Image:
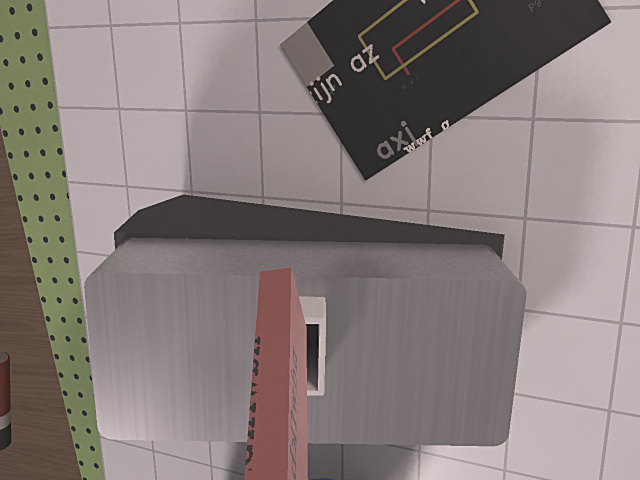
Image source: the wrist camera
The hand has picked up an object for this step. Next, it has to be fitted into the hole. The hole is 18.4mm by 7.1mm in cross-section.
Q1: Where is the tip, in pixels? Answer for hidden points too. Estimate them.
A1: (284, 299)
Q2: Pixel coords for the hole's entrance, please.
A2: (304, 357)
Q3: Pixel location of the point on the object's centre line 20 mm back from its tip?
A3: (281, 372)
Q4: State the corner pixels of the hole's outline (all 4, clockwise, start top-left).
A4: (290, 323), (319, 324), (317, 390), (290, 390)
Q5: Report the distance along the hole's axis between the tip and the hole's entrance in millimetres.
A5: 14.5 mm
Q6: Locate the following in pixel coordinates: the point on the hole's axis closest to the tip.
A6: (303, 387)
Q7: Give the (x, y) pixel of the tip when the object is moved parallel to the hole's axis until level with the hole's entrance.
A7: (287, 276)
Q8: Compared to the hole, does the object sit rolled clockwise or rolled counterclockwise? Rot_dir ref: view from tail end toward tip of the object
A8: Counterclockwise
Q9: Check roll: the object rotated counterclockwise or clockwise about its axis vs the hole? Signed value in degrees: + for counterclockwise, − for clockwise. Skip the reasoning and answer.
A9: 11
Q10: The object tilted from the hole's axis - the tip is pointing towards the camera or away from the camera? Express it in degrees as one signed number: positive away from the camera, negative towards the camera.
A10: -22
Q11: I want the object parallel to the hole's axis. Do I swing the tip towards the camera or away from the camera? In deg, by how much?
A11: 22° away
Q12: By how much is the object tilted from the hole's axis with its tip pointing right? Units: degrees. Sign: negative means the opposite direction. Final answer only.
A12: -3
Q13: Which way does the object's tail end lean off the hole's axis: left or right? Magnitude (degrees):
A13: 3° right
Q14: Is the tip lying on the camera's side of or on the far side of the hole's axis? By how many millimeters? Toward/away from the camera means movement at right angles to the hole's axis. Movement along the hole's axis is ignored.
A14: 21.2 mm to the camera's side
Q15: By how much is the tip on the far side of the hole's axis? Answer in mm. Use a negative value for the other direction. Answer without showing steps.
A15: -21.2
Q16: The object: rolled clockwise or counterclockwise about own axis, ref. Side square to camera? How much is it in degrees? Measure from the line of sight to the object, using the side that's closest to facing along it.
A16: 12° counterclockwise
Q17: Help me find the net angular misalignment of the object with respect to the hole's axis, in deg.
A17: 22
